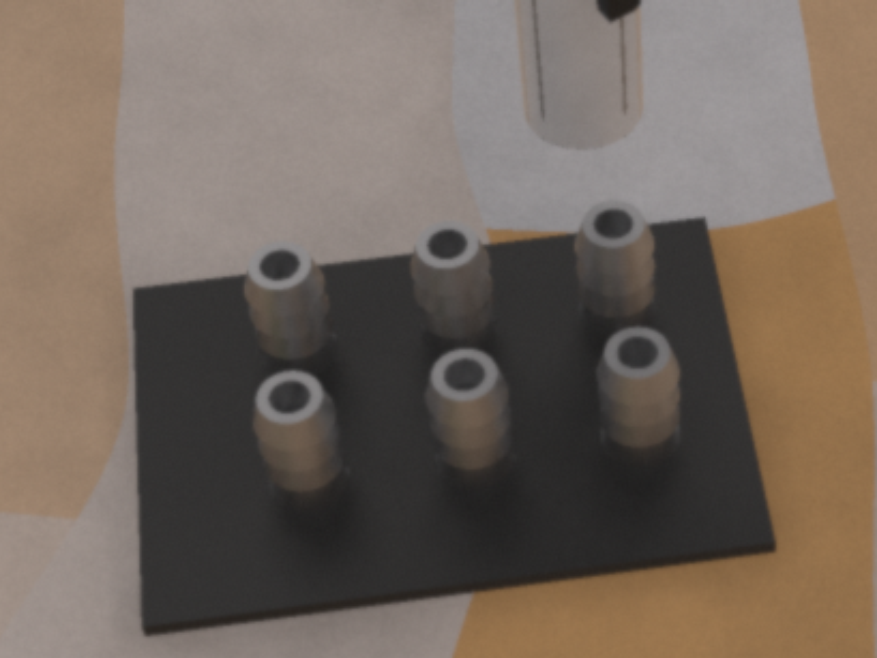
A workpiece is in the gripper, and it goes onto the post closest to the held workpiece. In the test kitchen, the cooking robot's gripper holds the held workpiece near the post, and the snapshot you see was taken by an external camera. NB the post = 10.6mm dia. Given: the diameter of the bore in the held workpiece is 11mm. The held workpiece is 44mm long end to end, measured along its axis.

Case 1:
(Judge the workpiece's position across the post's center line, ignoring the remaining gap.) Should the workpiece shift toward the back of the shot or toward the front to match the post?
Toward the front
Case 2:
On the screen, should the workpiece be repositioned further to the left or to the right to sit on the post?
It should be repositioned further to the right.
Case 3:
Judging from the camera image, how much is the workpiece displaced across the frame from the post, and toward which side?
3.1 mm toward the left
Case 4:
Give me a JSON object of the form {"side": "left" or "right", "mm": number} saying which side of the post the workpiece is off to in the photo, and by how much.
{"side": "left", "mm": 3.1}
